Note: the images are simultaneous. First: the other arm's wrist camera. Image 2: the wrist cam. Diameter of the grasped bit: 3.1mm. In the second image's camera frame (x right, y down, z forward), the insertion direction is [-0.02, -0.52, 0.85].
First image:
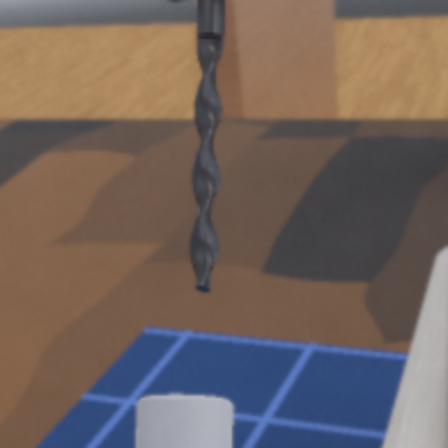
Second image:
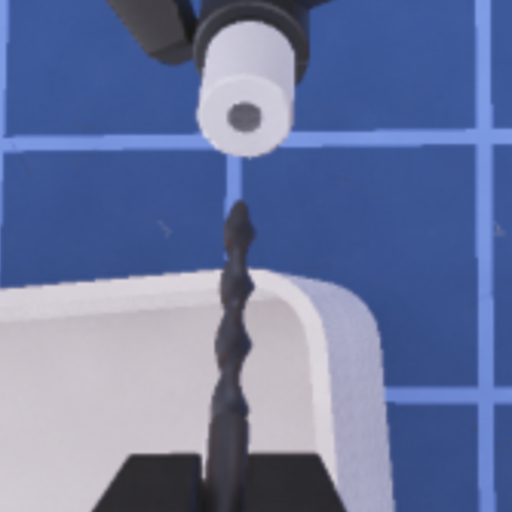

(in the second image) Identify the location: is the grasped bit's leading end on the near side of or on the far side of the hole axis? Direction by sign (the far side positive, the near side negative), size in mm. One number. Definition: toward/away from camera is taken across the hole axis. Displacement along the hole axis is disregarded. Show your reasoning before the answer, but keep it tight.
The second image: leading end at (241, 212), hole at (245, 118)
The first image: leading end at (202, 289), hole at (185, 400)
Let g be the gap along the axis, d the offset away from the second image's camera, and s the offset to the right in the second image
s ≈ 0.5 mm
In the second image it looks 8.6 mm out along the axis: 0.49 g + 0.87 d = 8.6
In the first image it looks 11.4 mm out along the axis: 0.99 g - 0.1 d - 0.07 s = 11.4
Solving: g = 11.9 mm, d = 3.2 mm
=> 3.2
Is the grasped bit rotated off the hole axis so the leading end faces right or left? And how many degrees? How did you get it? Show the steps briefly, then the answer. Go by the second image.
Leading end at (241, 212)
30 mm back along its center line: (228, 447)
If it were straight, that would be at (222, 439)
The difference has a component of 6.6 px right
At about 13.78 px/mm, that's 6.6 / 13.78 = 0.5 mm
Its rear end leans asin(0.5 / 30) = 1° that way, so its leading end points left
=> 1 degree left
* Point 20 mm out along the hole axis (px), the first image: (191, 202)
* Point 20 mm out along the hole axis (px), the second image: (234, 234)
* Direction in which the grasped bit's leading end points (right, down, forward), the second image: [-0.03, -0.54, 0.84]
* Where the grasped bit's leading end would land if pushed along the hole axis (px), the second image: (247, 147)
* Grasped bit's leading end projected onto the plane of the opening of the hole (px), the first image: (199, 403)
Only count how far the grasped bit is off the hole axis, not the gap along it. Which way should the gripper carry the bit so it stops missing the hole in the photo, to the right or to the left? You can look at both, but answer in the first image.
It should carry it to the left.
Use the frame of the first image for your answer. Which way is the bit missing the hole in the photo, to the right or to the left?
It's missing it to the right.
